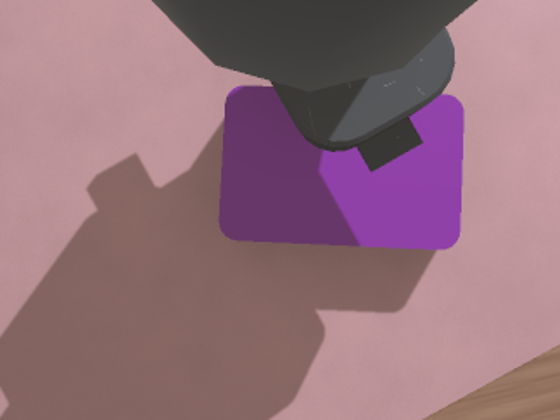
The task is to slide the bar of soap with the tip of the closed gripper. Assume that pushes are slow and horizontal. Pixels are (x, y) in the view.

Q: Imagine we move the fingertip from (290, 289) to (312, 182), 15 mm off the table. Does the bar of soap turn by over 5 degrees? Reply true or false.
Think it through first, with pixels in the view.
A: In the view, it goes mostly up.
The center of mass is at (341, 167).
The push's line passes left of the center of mass.
Pushing up, left of the center of mass, turns it clockwise.
Answer: true
